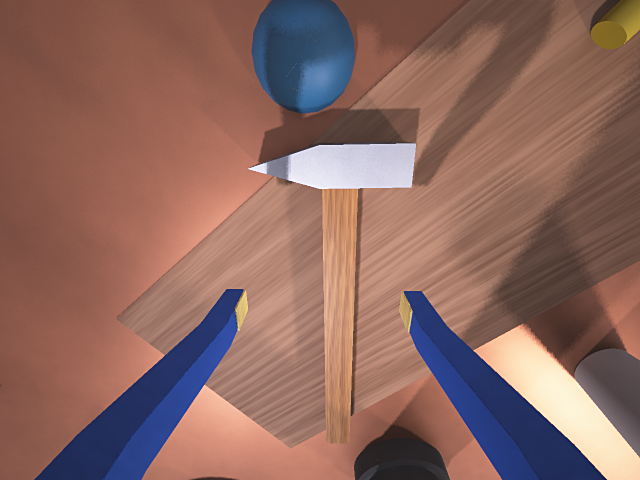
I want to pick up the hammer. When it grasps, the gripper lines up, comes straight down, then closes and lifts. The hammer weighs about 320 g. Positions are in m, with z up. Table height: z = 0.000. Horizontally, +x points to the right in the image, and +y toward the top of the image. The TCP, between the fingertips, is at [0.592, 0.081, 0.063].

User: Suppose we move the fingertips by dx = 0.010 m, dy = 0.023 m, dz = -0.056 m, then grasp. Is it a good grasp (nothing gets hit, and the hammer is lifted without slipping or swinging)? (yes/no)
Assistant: yes

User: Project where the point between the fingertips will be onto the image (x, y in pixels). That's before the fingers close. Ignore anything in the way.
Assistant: [340, 218]

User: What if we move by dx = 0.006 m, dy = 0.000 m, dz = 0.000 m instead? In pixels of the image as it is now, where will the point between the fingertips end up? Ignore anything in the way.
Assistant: [337, 300]

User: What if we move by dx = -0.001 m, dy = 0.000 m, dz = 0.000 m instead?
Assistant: [321, 300]

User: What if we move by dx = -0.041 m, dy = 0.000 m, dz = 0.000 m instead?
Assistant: [236, 299]

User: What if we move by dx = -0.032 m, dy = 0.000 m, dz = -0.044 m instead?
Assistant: [272, 258]
